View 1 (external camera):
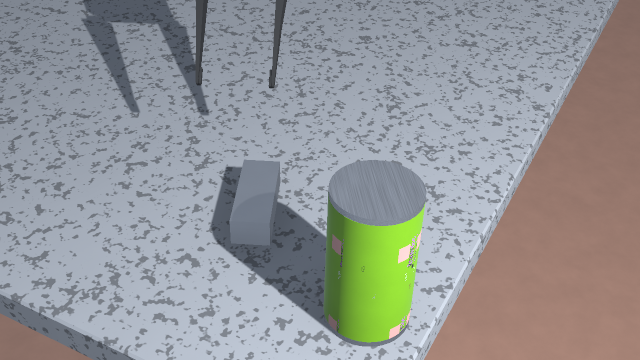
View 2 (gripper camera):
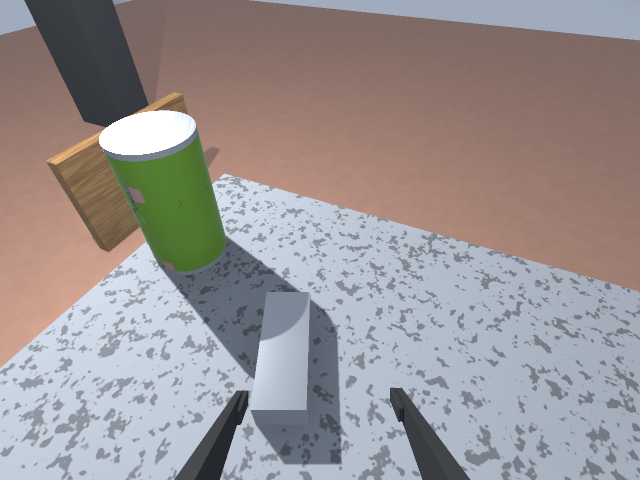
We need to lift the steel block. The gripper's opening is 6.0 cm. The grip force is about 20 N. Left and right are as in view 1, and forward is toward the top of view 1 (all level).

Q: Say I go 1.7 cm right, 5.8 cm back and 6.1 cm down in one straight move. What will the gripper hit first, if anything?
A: Nothing
